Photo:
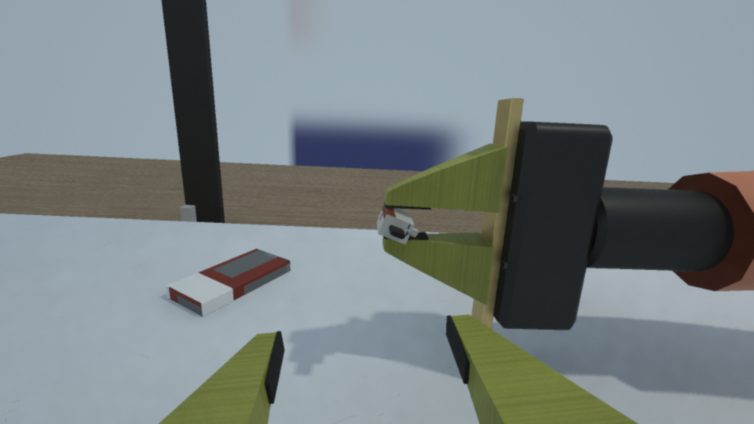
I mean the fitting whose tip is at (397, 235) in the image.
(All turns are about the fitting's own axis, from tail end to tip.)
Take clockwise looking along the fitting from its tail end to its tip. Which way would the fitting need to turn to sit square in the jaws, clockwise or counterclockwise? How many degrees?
clockwise, 19.4 deg
